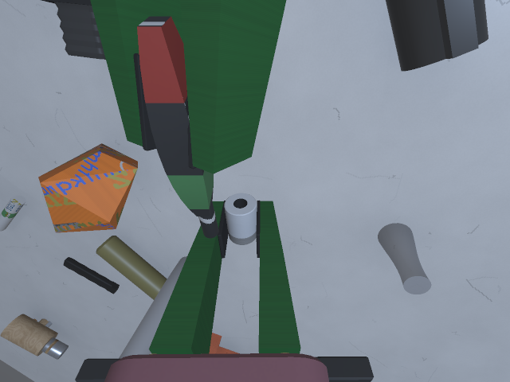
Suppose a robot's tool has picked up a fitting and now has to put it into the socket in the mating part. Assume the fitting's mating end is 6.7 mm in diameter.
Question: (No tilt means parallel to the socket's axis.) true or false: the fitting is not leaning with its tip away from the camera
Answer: false
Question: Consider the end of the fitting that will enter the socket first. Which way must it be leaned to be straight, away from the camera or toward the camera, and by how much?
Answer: Toward the camera, 6°
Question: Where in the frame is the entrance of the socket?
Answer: (240, 203)
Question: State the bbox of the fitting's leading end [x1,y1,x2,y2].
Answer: [203, 225, 218, 238]
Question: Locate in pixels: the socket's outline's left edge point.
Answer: (233, 204)
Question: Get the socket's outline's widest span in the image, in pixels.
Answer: 14
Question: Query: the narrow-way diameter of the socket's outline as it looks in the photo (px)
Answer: 10
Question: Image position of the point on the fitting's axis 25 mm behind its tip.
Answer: (201, 194)
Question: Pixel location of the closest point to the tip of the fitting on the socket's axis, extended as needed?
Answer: (240, 200)
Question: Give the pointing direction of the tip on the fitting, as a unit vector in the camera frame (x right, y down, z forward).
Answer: [0.00, 0.69, 0.72]
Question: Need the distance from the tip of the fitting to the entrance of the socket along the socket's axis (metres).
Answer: 0.002
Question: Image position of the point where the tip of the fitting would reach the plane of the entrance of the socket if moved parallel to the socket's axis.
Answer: (211, 234)
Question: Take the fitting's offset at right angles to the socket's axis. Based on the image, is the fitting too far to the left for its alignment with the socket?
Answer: Yes
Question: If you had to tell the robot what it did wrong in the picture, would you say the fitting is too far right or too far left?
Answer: I'd say it's too far left.
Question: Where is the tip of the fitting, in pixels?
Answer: (211, 232)
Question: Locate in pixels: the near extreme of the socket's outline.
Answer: (241, 208)
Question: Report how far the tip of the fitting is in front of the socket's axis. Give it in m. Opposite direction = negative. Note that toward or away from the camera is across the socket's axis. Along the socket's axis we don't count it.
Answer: 0.017
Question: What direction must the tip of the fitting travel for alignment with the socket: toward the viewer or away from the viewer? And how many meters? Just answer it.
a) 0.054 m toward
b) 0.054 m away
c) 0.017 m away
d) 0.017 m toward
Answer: c
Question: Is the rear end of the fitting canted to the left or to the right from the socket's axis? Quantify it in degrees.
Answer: 1° left
